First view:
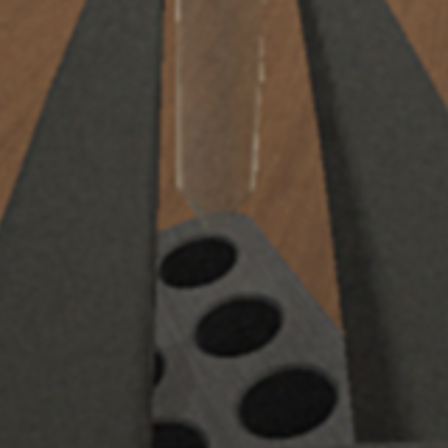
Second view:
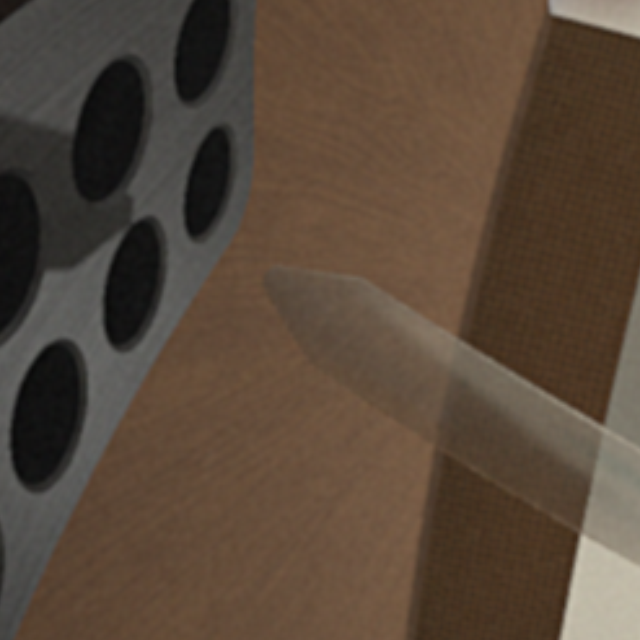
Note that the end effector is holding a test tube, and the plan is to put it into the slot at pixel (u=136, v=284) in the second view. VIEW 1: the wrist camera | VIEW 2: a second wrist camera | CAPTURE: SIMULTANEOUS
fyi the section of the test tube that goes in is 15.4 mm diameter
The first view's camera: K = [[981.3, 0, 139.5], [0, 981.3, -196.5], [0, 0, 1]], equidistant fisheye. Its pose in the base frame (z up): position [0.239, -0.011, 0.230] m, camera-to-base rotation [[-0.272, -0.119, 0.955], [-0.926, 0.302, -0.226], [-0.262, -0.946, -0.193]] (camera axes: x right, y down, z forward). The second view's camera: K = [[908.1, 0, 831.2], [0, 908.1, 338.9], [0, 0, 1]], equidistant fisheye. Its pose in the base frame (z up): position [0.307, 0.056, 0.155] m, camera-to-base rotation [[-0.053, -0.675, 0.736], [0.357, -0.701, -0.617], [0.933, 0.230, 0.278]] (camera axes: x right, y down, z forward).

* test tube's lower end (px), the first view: (214, 226)
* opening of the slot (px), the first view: (236, 324)
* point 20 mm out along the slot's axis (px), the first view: (214, 253)
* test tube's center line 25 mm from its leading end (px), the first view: (217, 140)
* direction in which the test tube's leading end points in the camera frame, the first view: [0.02, 0.92, 0.40]
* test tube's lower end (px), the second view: (269, 276)
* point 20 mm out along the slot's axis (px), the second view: (251, 316)
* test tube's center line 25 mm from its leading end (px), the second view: (396, 360)
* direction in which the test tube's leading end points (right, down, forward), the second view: [-0.84, -0.51, -0.17]
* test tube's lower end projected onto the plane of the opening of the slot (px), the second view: (176, 251)
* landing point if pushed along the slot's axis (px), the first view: (232, 285)
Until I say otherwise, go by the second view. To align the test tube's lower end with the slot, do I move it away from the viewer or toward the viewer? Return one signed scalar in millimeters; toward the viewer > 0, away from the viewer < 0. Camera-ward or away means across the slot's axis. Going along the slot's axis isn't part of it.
11.5
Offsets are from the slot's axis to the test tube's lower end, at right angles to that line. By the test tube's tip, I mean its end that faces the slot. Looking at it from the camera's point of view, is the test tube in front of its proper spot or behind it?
behind
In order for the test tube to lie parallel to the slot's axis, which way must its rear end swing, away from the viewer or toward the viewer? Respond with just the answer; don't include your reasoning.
away
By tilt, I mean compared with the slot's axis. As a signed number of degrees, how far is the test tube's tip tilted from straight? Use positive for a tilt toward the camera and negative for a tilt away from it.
-4°
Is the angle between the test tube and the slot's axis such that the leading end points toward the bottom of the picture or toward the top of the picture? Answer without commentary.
up
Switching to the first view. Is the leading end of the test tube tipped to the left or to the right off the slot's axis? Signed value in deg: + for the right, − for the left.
-12
